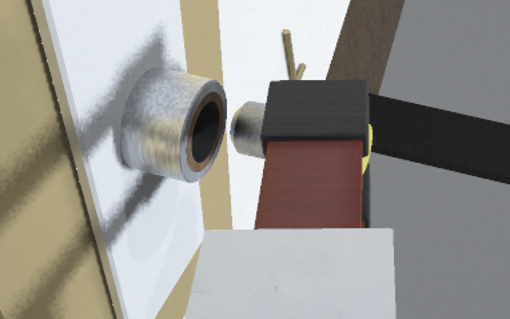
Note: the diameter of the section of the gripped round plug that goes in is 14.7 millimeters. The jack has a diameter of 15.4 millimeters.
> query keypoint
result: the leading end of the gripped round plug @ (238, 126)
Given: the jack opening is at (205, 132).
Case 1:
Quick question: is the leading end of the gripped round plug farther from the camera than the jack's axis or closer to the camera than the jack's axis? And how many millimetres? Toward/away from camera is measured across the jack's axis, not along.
Farther, 16.7 mm
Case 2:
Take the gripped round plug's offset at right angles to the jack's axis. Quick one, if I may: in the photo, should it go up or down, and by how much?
Down, 3.5 mm
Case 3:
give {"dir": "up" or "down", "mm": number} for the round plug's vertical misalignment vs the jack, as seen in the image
{"dir": "up", "mm": 3.5}
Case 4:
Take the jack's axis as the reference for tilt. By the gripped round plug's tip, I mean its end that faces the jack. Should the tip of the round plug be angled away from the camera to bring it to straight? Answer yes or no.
no
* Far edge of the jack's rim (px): (217, 134)
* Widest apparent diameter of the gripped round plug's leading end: 38 px
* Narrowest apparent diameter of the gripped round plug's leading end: 16 px
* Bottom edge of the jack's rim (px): (198, 162)
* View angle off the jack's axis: 68 deg
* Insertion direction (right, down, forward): [-0.97, -0.23, 0.12]
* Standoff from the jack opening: 1.9 mm
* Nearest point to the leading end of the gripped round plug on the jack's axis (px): (213, 133)
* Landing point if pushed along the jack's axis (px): (232, 124)
